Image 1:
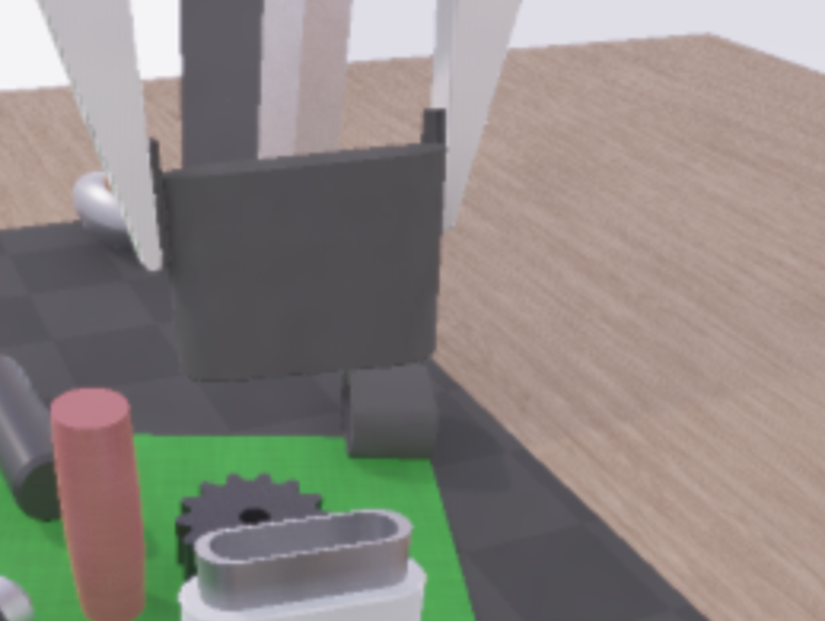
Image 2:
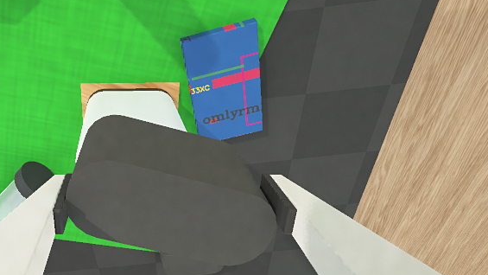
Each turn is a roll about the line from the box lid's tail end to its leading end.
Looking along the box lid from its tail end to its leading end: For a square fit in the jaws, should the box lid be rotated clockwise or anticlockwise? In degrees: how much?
14.8° anticlockwise

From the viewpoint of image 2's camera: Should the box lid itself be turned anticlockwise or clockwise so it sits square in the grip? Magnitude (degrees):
14.8° anticlockwise
